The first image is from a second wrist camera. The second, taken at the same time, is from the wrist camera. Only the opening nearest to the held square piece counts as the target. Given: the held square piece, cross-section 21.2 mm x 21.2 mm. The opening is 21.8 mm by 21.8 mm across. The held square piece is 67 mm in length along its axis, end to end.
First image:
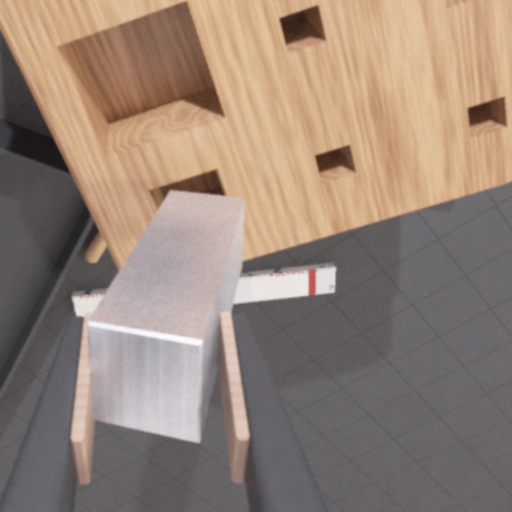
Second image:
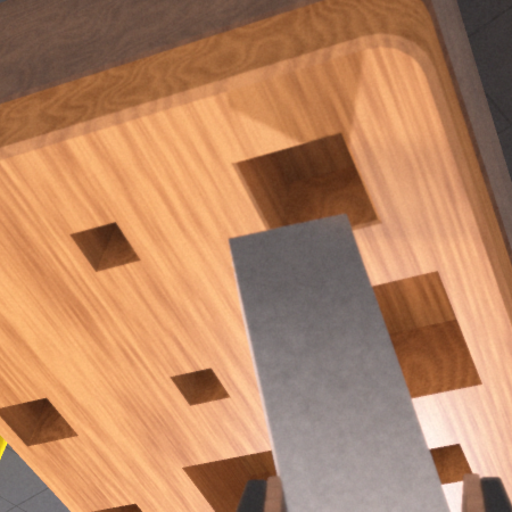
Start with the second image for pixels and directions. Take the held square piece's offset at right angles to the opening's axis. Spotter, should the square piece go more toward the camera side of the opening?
Yes
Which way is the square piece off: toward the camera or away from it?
Away from the camera, 4.4 mm.
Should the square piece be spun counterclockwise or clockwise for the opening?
Counterclockwise
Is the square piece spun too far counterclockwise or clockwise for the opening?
Clockwise
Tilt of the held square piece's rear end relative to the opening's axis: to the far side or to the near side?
far side
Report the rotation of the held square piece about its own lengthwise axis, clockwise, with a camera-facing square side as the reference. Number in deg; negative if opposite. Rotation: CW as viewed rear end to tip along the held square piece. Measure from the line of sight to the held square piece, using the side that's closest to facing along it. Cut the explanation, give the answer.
6
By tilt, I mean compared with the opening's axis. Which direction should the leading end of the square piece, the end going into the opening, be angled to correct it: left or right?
right
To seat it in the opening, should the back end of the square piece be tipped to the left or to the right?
left
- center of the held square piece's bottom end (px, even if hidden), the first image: (206, 228)
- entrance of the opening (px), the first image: (192, 208)
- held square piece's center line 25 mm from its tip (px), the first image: (188, 270)
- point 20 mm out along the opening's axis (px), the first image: (200, 250)
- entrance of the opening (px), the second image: (308, 193)
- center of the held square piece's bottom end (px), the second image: (290, 260)
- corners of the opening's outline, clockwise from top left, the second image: (235, 164), (341, 134), (378, 221), (278, 246)
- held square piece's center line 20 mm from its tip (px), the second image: (316, 351)
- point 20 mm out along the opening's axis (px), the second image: (298, 260)
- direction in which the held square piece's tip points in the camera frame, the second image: [-0.27, -0.72, 0.64]
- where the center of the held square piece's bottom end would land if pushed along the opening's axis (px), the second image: (298, 209)
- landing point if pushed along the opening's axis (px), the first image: (200, 197)
